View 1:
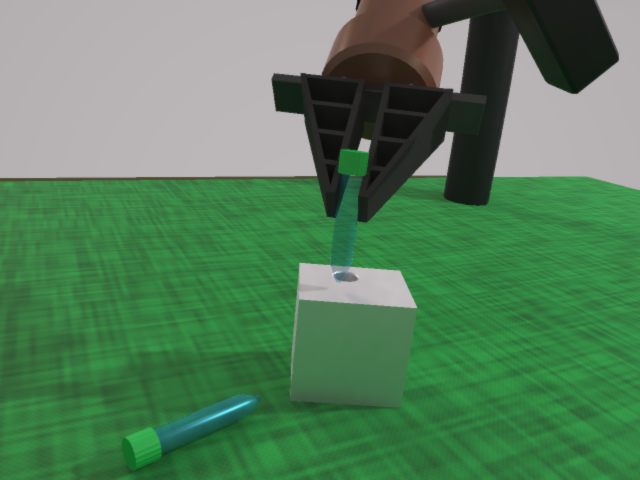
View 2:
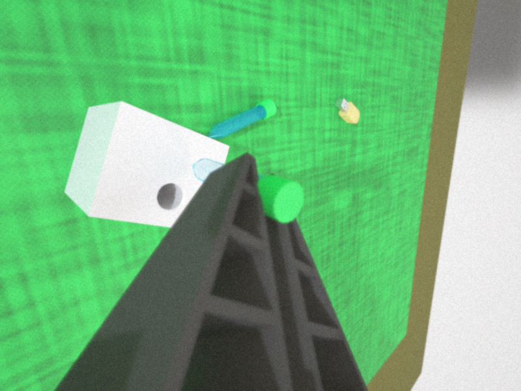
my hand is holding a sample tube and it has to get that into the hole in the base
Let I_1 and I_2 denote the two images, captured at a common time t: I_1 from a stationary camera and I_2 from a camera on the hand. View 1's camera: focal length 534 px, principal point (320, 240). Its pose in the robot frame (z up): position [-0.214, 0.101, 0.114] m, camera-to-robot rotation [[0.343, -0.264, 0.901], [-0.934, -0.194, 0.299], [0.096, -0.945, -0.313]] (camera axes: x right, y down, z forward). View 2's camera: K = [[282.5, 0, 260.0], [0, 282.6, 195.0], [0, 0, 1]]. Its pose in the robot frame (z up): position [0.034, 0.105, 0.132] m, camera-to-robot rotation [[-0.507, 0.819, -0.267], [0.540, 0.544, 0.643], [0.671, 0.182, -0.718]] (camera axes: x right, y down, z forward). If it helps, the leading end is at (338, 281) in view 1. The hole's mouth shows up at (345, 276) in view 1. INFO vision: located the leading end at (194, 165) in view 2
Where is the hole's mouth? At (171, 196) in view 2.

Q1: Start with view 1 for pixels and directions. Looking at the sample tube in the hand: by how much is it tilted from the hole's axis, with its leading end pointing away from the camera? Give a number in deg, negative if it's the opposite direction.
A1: -5

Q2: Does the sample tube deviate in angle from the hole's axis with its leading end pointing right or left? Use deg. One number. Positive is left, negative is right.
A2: 0

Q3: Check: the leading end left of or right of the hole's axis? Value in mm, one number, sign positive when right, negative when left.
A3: -3.1

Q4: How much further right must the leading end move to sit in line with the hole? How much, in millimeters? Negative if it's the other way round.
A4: 3.1

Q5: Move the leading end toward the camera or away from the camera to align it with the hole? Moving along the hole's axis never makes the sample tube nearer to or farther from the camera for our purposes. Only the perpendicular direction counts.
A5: away

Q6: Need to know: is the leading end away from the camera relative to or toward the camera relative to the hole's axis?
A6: toward
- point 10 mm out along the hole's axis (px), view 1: (347, 257)
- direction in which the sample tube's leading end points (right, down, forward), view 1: [-0.11, 0.97, 0.24]
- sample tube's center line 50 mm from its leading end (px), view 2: (268, 194)
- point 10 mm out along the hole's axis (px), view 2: (181, 201)
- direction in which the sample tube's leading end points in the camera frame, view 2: [-0.64, -0.26, 0.73]
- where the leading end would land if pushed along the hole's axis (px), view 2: (190, 165)
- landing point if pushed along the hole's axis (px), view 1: (337, 288)

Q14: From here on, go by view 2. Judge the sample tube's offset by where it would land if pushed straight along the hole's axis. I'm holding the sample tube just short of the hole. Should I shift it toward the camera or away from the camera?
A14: I should shift it toward the camera.
